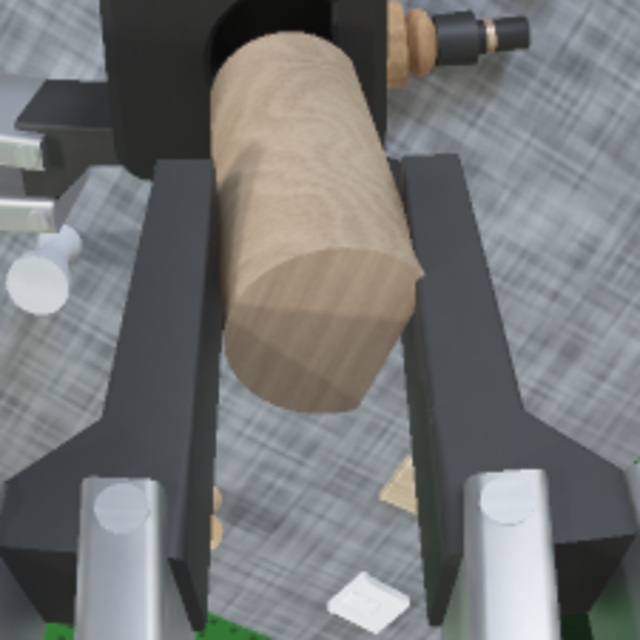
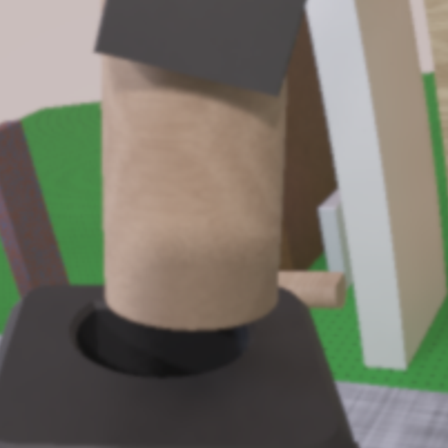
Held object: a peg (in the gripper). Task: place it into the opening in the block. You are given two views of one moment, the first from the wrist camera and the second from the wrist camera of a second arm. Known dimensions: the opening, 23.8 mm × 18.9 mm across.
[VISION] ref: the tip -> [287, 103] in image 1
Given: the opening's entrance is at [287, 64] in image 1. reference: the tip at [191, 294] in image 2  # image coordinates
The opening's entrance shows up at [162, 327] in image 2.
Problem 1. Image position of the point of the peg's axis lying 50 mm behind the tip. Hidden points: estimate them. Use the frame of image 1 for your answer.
[331, 317]
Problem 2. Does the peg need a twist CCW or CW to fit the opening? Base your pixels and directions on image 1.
It needs a 22.8° twist CCW.
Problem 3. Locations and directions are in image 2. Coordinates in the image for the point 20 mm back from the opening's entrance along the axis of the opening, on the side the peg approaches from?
[162, 188]
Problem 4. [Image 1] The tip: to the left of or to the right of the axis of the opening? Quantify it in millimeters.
0 mm
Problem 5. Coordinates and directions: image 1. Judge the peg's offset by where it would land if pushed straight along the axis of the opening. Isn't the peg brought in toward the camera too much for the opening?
No
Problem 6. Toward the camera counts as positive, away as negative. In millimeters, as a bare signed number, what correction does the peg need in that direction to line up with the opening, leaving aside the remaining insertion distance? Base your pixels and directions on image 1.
4
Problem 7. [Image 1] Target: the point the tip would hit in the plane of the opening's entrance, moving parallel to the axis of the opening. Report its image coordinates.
[287, 87]
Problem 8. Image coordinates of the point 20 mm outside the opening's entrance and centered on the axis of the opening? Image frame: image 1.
[285, 128]
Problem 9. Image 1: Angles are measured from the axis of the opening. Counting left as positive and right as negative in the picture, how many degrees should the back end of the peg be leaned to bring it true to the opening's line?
5.8°
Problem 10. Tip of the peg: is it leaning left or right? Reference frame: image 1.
Left.
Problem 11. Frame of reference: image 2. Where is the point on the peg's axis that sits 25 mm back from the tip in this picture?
[193, 108]
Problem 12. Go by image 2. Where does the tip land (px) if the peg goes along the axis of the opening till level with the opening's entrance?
[190, 327]
